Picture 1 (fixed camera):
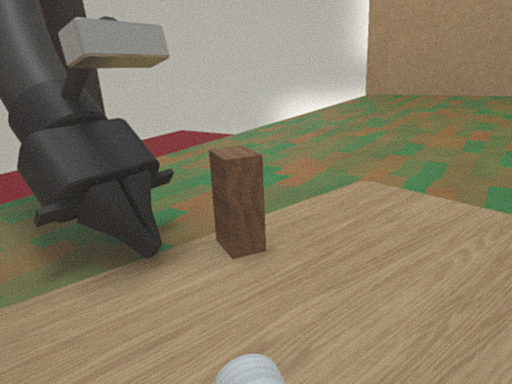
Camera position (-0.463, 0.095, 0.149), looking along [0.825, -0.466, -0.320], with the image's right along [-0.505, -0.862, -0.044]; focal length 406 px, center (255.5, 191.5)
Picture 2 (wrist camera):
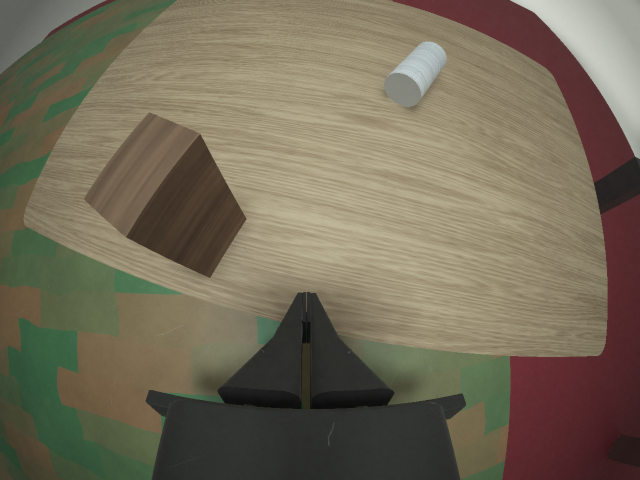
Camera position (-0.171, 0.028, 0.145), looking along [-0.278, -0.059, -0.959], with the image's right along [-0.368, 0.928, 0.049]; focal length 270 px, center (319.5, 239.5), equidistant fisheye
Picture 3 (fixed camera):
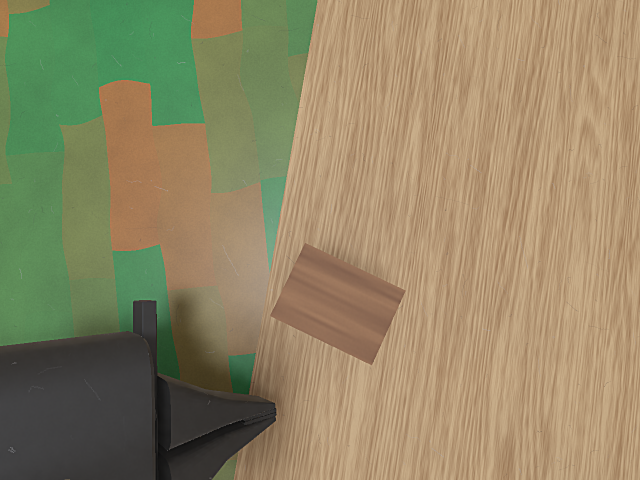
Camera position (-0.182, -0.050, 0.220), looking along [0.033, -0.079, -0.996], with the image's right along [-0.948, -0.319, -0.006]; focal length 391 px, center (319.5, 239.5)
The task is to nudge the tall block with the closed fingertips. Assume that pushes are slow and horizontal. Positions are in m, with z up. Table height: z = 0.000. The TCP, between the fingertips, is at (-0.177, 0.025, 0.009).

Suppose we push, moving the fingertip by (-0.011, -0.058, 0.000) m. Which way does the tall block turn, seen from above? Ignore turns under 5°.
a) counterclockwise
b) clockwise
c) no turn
c
